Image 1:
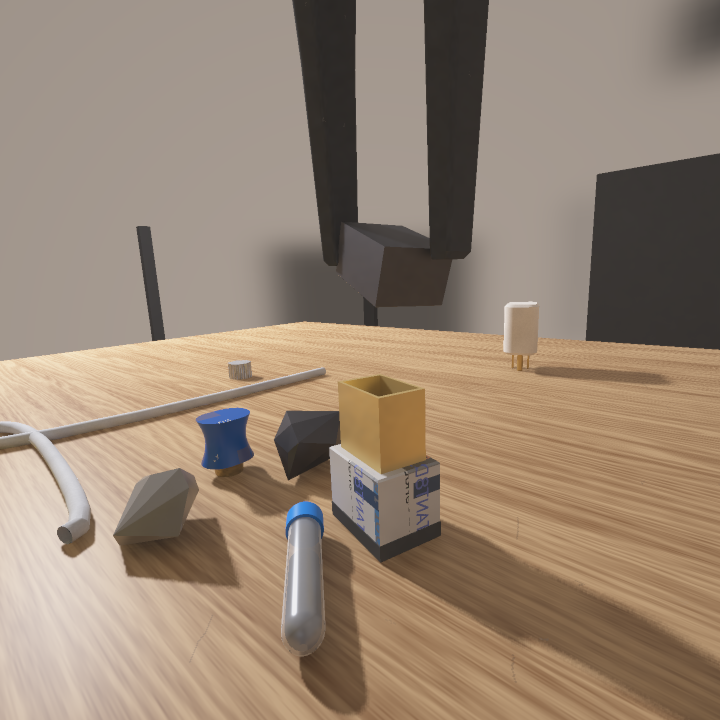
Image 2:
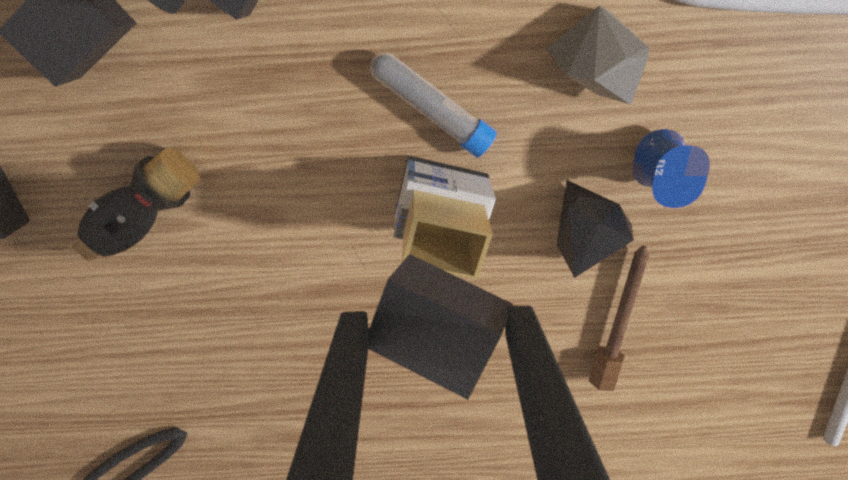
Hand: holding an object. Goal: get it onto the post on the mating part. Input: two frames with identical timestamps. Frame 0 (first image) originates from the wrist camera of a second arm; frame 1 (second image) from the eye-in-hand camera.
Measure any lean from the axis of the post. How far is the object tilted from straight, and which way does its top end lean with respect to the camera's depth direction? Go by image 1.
16 degrees, top end toward the camera

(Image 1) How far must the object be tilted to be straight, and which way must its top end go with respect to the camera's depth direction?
16 degrees, top end away from the camera

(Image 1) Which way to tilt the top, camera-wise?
Away from the camera.

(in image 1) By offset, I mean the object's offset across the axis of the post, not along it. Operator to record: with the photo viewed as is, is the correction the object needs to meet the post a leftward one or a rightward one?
Leftward

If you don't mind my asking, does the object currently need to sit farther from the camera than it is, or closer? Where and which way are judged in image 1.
closer

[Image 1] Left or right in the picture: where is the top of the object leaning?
Right
